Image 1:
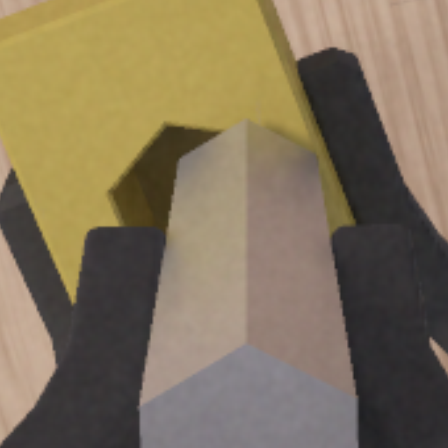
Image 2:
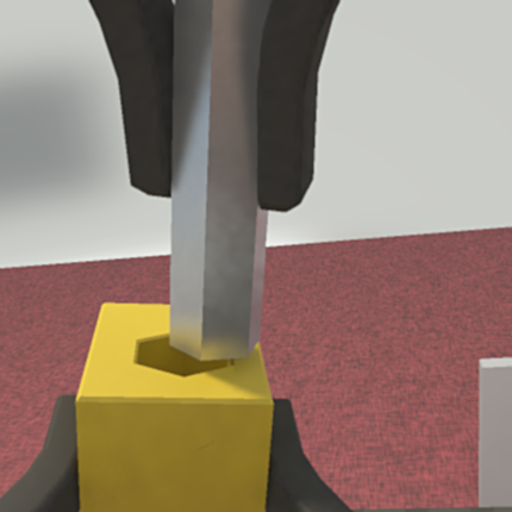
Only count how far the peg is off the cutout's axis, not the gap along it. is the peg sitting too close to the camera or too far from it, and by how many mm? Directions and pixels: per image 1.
too close to the camera, 2.1 mm
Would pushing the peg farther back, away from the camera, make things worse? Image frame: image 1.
No
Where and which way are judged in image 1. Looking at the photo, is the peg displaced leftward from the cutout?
No
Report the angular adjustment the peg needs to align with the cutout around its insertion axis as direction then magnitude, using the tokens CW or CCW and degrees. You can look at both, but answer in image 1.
CCW 19.3
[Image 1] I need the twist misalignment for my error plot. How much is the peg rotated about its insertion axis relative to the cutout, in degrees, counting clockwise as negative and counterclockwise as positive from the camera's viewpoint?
-19.3°
